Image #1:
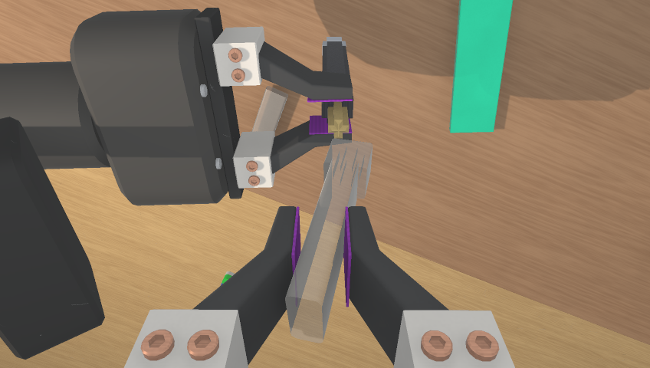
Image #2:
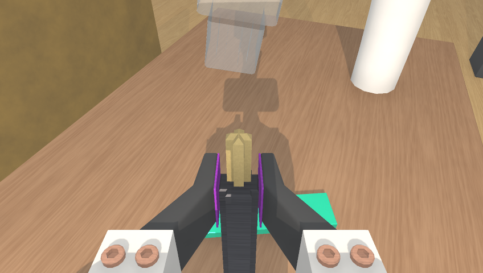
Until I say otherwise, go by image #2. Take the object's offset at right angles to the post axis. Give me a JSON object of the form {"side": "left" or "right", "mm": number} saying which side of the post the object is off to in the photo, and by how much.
{"side": "left", "mm": 2.0}
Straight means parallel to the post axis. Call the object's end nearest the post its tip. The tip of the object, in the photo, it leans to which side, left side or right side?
left
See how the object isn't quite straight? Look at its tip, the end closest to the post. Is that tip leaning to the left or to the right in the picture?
Left
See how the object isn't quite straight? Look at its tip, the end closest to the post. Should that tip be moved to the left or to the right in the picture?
Right
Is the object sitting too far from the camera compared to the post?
Yes
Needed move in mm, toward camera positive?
4.2 mm
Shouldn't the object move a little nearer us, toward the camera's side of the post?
Yes
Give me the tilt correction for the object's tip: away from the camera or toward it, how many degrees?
Toward the camera, 13°
